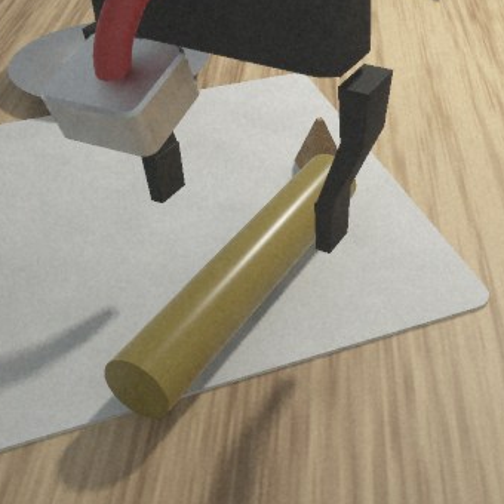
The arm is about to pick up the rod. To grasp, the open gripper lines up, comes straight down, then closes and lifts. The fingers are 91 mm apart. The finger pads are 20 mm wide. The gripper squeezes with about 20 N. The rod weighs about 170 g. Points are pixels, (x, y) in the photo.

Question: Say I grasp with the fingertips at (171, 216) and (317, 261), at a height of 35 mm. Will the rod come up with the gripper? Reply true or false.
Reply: false
